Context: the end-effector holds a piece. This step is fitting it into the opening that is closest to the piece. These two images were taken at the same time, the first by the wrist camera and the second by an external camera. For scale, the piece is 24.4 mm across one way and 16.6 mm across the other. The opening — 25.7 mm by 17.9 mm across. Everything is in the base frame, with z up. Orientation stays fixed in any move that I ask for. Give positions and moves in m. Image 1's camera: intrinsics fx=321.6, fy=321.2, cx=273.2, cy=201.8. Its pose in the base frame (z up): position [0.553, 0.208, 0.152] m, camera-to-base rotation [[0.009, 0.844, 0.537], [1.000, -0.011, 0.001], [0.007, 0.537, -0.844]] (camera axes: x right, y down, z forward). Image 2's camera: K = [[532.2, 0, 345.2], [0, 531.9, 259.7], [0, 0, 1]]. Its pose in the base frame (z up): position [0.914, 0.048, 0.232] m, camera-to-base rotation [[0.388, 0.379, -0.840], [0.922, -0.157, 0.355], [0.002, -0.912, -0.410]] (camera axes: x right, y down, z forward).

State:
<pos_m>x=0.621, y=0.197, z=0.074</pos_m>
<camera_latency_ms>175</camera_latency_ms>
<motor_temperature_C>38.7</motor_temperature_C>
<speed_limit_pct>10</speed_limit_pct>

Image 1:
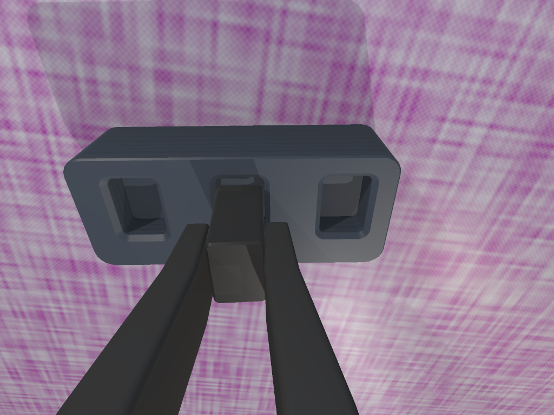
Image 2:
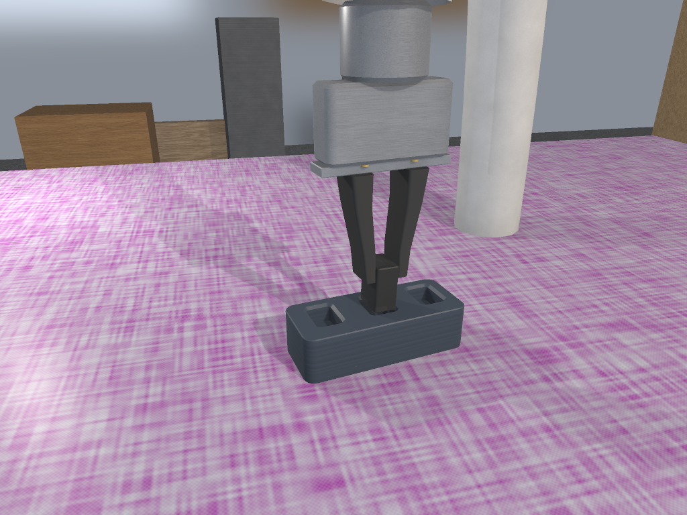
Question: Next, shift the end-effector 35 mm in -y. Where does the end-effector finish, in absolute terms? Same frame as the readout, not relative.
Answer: x=0.621, y=0.162, z=0.074
